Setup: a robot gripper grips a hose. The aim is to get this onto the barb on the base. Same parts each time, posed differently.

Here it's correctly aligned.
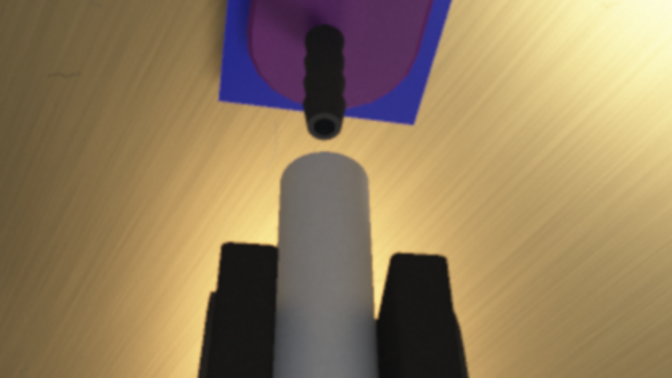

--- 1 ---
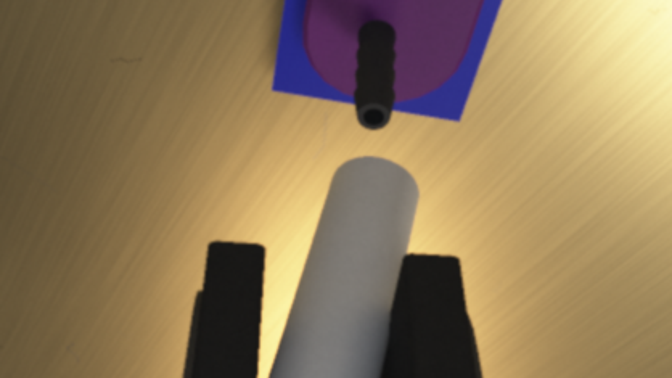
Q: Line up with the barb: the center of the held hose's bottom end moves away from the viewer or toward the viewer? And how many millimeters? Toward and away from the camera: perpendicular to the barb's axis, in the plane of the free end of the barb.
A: Away, 1.8 mm
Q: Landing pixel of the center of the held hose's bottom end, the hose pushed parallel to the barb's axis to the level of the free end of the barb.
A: (378, 106)

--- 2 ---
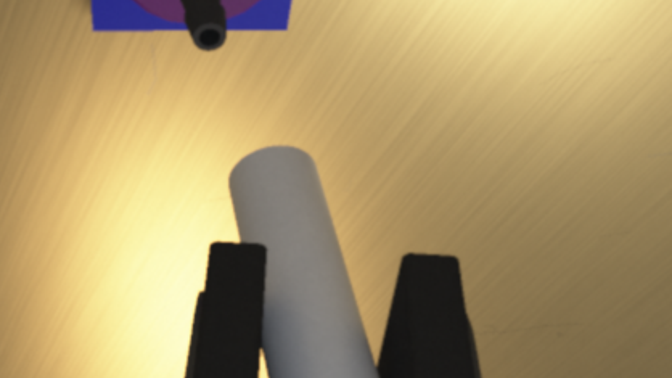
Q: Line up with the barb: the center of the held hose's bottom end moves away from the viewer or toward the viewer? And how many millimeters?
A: Toward, 3.1 mm
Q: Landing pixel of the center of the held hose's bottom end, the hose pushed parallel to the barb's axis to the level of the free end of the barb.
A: (240, 49)

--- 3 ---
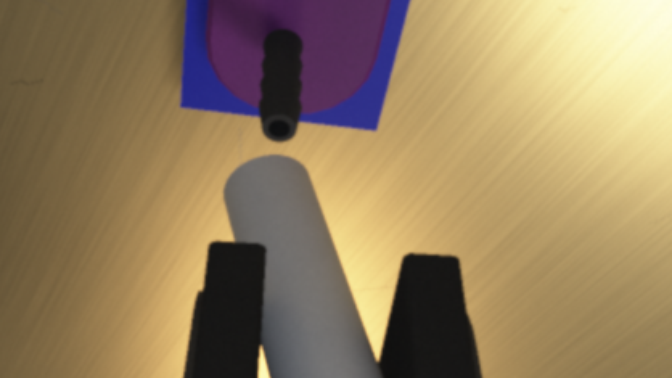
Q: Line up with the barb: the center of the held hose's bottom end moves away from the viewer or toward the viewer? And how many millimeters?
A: Toward, 0.4 mm
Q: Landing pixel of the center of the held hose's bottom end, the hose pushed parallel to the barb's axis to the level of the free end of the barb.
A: (269, 130)

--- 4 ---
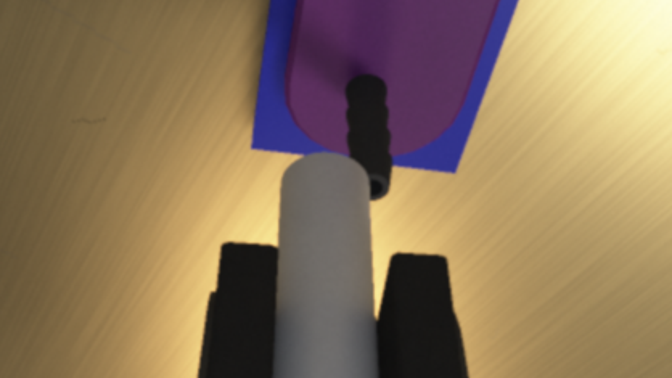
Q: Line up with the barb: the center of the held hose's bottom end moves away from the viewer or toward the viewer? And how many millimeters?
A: Away, 1.0 mm
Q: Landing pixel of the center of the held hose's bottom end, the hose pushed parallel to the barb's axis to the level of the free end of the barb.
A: (324, 183)

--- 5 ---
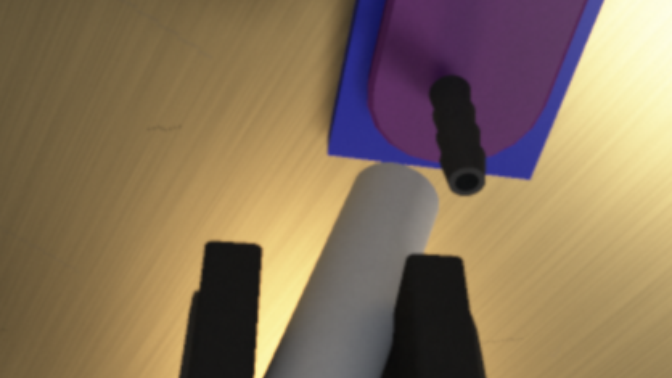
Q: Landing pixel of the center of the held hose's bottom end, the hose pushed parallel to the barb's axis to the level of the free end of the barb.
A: (395, 187)

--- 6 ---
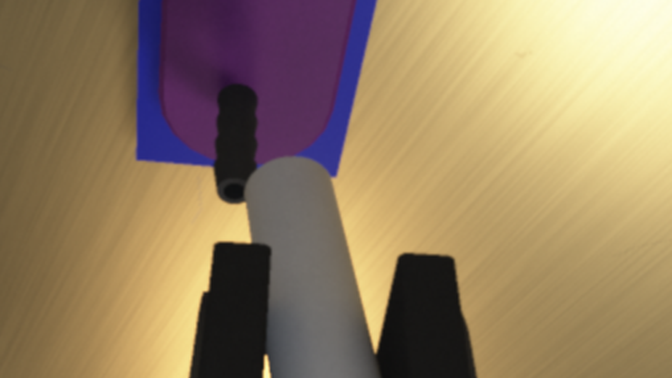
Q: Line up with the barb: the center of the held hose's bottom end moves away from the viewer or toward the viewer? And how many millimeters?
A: Away, 3.6 mm
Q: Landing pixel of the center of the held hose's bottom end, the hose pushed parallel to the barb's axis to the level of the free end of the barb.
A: (287, 170)

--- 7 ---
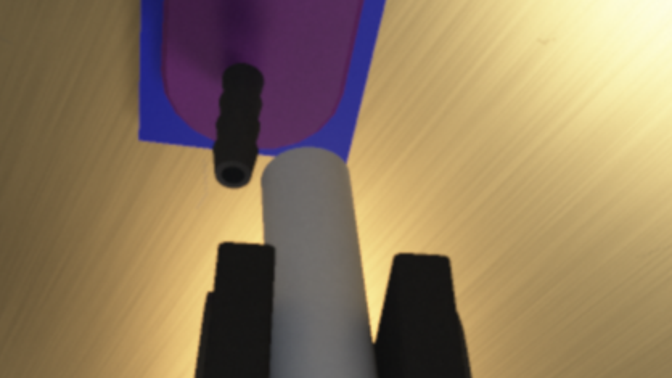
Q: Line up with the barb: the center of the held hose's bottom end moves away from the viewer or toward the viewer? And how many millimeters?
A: Away, 0.9 mm
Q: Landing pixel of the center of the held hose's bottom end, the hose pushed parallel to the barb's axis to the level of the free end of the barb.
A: (305, 174)
